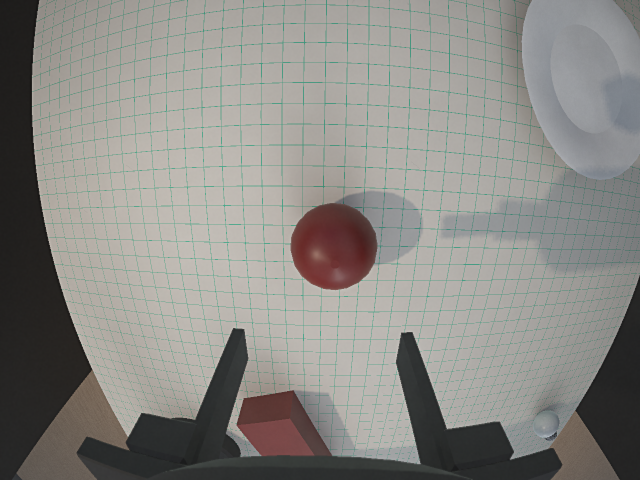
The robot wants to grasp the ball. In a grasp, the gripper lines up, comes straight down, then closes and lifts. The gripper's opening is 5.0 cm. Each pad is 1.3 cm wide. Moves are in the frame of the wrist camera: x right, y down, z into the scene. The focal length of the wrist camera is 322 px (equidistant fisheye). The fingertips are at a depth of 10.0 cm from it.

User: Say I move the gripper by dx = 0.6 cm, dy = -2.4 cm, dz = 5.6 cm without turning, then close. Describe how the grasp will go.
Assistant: It slips out of the fingers as they lift.

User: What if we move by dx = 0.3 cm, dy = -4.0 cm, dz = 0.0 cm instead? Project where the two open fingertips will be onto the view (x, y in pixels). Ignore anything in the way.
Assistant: (252, 221) and (409, 225)

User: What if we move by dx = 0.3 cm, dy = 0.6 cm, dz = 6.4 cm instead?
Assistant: (280, 317) and (375, 319)
